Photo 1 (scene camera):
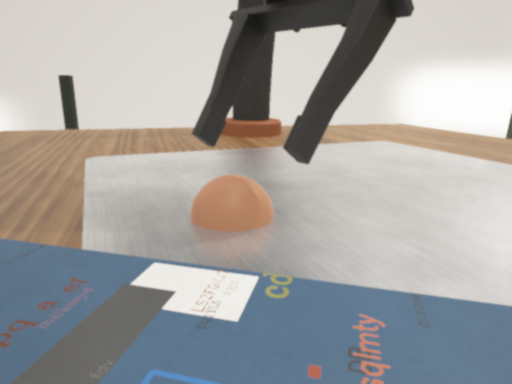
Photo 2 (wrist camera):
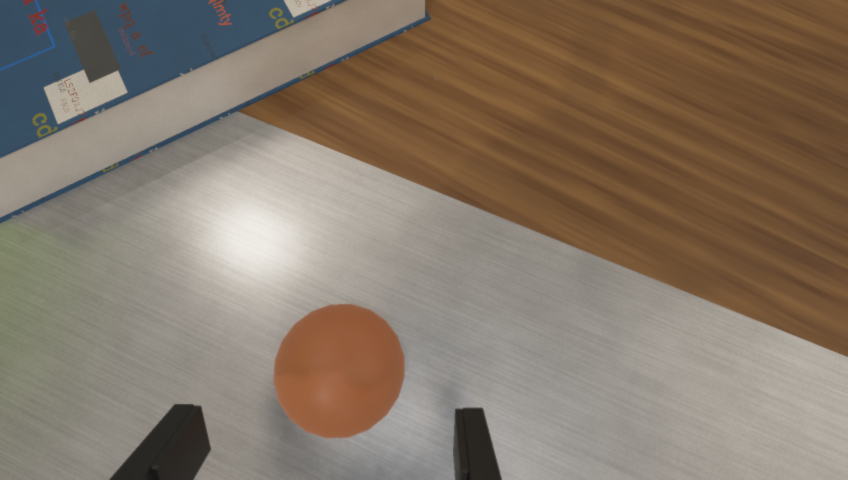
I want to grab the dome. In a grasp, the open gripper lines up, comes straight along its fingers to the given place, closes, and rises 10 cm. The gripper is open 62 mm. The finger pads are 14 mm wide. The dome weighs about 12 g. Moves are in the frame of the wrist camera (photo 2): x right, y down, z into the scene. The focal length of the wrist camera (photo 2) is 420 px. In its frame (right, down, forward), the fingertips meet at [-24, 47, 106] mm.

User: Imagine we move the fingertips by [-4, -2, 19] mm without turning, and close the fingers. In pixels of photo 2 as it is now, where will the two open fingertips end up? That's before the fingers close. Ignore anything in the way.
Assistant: [226, 391] and [435, 394]

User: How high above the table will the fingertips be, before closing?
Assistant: 16 mm

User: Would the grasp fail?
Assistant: Yes.

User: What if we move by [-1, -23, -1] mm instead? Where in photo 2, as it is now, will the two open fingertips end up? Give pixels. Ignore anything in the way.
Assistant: [201, 336] and [450, 339]

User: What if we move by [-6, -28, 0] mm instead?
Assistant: [181, 315] and [428, 318]
